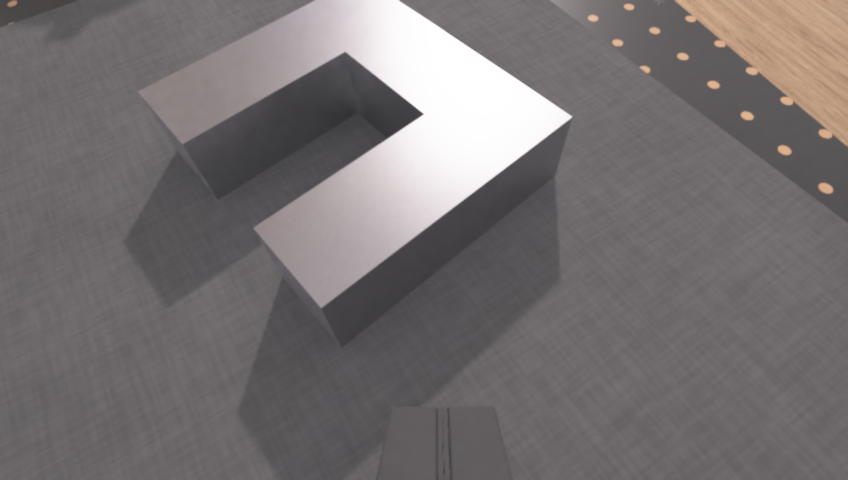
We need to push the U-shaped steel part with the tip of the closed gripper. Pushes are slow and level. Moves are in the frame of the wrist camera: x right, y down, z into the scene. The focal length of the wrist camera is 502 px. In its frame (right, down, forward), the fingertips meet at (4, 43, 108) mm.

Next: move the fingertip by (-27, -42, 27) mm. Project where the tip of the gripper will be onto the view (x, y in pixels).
(339, 241)

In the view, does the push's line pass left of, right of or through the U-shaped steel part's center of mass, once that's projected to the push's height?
Left of it

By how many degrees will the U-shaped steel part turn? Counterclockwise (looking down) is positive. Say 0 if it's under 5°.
-14
